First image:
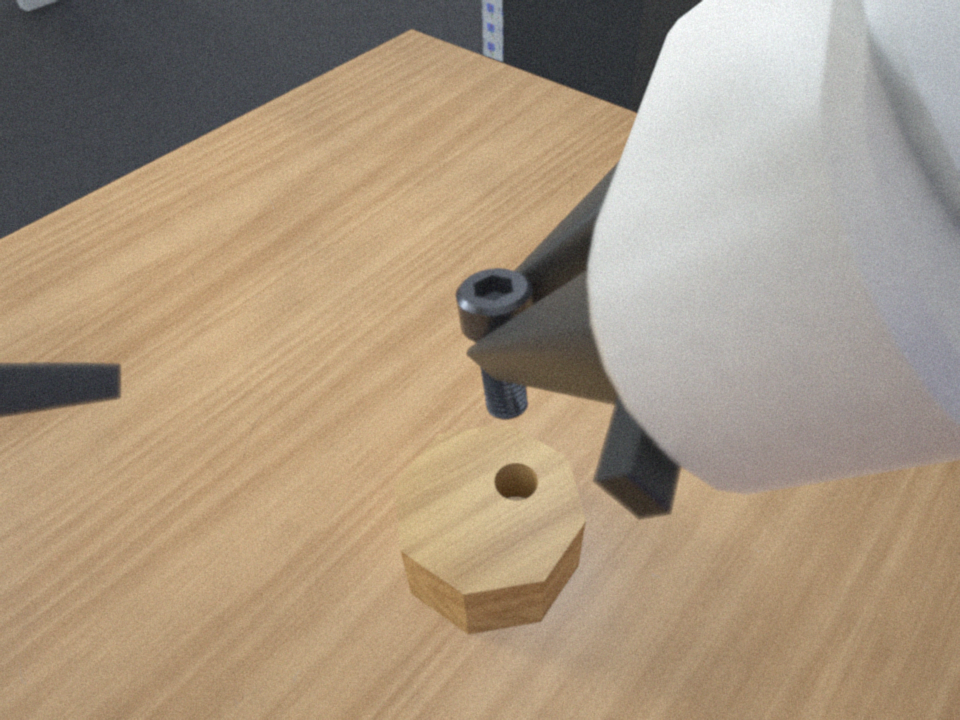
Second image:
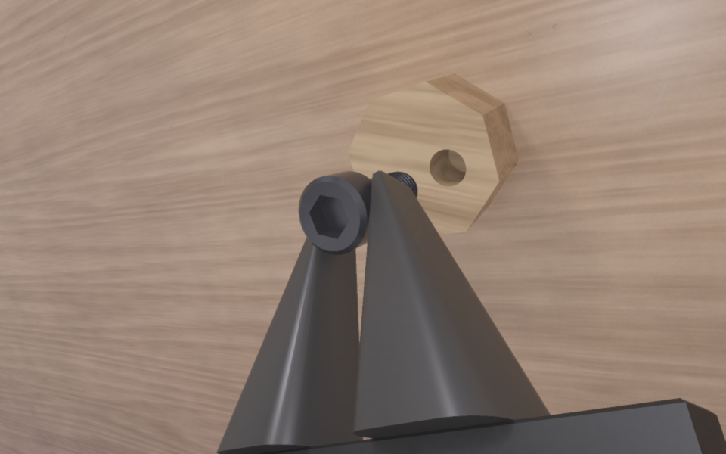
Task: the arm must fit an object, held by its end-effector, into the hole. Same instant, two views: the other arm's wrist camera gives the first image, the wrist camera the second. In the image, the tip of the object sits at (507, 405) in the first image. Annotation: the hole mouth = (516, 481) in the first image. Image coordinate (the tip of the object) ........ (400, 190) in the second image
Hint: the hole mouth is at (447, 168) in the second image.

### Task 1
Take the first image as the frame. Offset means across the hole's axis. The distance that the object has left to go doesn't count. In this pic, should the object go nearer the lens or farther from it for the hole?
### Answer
Nearer
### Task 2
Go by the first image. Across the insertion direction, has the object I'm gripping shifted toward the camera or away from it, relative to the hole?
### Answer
It has shifted away from the camera.
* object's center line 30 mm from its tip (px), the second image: (338, 213)
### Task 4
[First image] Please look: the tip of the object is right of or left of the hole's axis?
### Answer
left
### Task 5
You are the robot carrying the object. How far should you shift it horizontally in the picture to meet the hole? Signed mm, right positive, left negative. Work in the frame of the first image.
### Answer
+2 mm
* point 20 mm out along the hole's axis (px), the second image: (421, 186)
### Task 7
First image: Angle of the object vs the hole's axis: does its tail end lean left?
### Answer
yes
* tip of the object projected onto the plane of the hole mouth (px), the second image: (443, 160)
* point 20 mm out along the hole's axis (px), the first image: (516, 437)
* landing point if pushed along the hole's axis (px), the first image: (507, 478)
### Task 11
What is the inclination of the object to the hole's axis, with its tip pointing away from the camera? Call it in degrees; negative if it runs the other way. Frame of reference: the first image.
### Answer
-7
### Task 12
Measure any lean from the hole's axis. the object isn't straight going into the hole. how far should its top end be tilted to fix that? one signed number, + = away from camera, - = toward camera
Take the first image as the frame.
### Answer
-7°
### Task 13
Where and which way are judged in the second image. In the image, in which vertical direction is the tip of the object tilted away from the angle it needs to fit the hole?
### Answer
Down
